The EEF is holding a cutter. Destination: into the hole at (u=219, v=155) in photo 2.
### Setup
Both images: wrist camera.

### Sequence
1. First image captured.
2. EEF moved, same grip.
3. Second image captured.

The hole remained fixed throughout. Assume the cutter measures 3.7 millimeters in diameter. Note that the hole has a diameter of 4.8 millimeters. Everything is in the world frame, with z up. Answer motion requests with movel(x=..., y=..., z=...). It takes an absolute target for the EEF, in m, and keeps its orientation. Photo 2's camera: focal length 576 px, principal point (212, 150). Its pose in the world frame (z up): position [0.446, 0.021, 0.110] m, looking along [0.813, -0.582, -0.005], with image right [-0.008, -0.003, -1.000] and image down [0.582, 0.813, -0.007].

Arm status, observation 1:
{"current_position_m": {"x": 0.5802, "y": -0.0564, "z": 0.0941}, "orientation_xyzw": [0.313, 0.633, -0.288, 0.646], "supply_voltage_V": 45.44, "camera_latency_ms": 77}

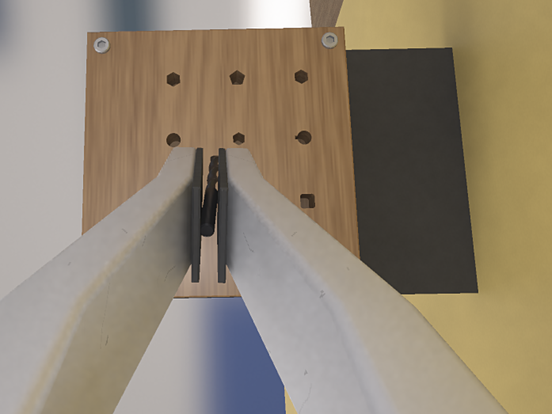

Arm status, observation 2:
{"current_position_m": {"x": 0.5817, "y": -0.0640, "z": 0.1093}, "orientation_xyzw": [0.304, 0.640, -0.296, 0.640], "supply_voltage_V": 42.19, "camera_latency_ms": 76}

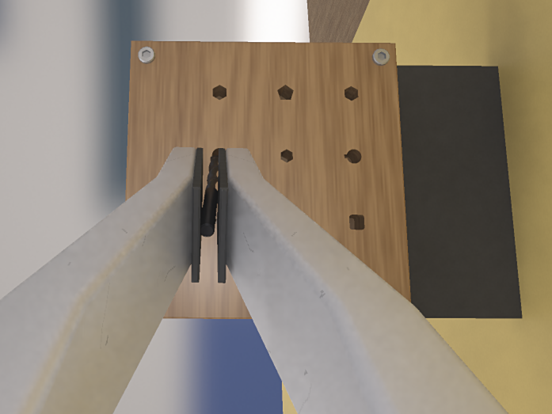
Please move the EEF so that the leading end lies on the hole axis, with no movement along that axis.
movel(x=0.5813, y=-0.0648, z=0.1082)
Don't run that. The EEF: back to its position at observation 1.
movel(x=0.5802, y=-0.0564, z=0.0941)
